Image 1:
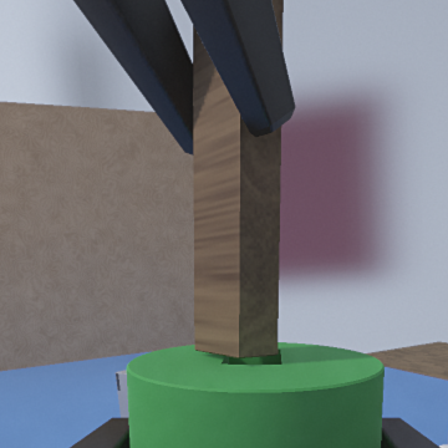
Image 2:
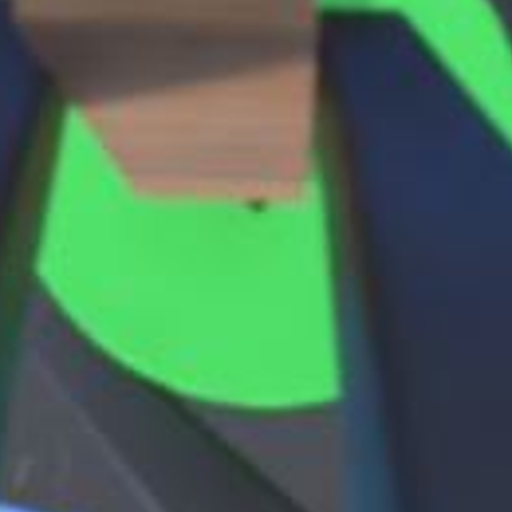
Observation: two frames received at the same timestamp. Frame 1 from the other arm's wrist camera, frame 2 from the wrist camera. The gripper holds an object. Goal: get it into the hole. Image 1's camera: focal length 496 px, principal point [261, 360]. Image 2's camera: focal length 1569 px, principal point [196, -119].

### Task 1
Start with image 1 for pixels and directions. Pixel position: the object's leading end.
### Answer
[234, 353]
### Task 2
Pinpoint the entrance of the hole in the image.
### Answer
[253, 356]
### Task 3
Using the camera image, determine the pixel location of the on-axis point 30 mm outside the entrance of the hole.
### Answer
[253, 223]
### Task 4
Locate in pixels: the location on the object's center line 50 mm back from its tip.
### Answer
[236, 121]
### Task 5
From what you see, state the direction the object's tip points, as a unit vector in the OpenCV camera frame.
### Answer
[-0.01, 0.99, 0.13]
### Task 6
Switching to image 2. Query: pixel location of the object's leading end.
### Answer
[222, 150]
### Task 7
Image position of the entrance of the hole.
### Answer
[227, 104]
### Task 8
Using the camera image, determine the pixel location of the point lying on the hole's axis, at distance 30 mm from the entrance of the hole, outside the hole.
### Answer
[226, 54]
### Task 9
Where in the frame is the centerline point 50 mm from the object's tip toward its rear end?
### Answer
[195, 42]
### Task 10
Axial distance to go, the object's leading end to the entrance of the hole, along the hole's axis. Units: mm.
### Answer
1.2 mm
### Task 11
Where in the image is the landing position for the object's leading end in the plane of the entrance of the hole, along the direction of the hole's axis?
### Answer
[222, 151]
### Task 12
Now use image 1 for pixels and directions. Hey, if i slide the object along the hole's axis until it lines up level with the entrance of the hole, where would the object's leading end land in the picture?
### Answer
[234, 358]
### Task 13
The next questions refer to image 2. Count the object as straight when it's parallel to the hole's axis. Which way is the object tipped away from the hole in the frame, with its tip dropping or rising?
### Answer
dropping
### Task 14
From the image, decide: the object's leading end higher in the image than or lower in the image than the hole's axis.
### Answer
lower
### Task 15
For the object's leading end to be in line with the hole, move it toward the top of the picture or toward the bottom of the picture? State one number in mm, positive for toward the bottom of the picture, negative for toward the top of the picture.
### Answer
-5.0
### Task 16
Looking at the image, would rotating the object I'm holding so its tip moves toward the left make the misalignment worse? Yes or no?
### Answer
No
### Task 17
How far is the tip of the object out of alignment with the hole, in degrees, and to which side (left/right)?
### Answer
2.1 degrees, right
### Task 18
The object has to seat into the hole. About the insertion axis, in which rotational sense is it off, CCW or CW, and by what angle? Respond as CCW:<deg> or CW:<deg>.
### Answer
CCW:39.8
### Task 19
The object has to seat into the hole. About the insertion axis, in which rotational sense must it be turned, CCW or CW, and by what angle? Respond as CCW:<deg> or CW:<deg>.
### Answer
CW:39.8
